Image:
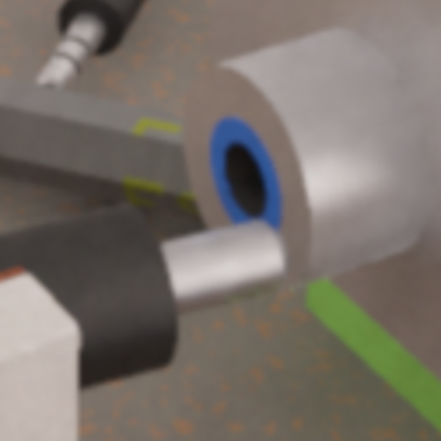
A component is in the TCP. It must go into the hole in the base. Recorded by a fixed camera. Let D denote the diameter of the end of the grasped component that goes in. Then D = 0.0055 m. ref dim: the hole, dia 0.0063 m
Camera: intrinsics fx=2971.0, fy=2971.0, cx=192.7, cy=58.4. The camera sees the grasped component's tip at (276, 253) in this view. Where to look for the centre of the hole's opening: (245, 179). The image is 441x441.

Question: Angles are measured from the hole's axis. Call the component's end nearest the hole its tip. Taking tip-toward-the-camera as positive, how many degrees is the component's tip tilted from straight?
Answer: 5 degrees

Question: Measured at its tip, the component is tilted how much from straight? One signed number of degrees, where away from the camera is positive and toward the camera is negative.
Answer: -5°

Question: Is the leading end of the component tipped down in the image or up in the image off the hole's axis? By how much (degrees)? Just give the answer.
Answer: Down, 5 degrees

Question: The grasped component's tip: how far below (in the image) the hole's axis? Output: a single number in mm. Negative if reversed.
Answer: 6.0

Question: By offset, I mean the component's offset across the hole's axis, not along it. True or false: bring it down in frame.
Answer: False

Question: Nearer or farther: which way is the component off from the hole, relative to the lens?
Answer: Nearer
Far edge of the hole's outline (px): (228, 186)
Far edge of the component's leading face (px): (267, 256)
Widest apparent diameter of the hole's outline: 81 px
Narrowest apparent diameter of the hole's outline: 38 px
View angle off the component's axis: 67 degrees
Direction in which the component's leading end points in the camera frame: [0.91, -0.20, 0.38]
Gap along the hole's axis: 2.7 mm
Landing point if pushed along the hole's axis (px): (306, 243)
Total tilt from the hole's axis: 7 degrees
